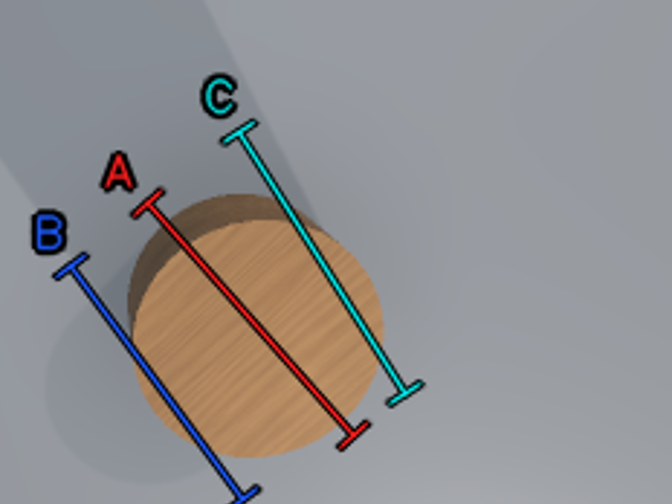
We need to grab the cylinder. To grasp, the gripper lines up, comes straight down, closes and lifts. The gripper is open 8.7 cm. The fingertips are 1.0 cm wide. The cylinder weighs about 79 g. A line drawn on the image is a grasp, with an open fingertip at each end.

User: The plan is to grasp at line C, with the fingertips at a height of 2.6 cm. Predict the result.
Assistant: It slips out as the fingers close.
